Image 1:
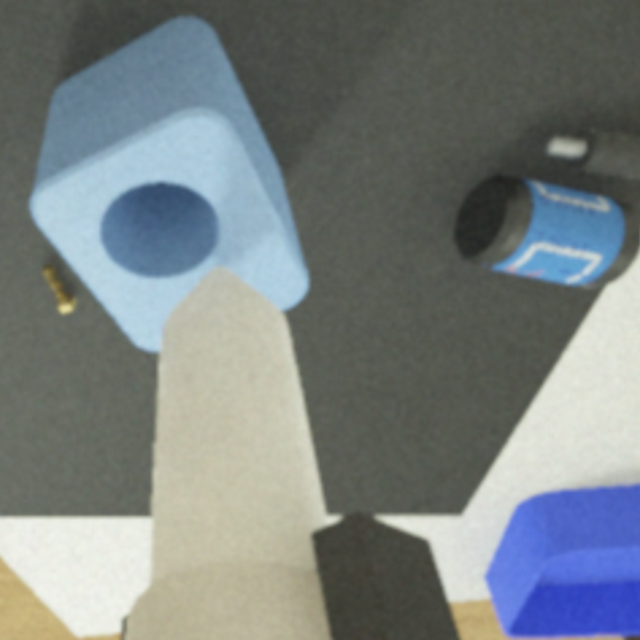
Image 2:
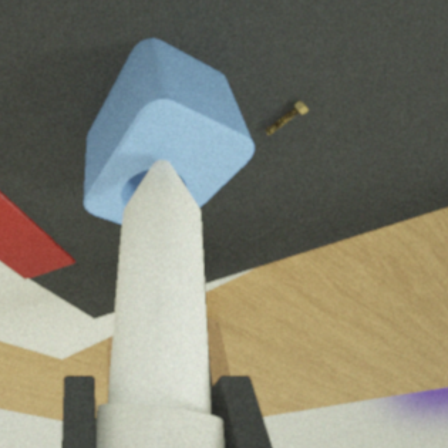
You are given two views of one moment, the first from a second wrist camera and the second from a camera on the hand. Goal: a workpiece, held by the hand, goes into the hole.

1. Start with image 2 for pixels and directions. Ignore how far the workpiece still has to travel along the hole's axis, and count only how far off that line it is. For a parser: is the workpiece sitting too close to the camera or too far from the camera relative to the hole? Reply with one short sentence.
It is too close to the camera.
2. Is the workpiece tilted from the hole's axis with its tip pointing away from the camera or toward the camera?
toward
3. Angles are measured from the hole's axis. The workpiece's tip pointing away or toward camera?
toward
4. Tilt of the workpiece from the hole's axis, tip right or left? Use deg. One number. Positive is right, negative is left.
7
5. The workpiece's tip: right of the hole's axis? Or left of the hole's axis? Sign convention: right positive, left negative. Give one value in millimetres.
4.9
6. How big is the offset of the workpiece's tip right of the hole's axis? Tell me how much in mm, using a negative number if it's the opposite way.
4.9
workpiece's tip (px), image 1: (219, 278)
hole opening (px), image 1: (159, 233)
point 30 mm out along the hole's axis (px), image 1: (161, 320)
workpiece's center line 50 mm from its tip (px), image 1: (230, 421)
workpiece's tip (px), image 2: (161, 166)
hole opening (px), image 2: (153, 194)
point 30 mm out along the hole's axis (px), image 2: (159, 246)
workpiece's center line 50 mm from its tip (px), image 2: (159, 278)
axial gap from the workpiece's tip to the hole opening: 3.6 mm
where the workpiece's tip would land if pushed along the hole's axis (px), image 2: (160, 160)
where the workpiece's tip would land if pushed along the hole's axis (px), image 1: (218, 268)
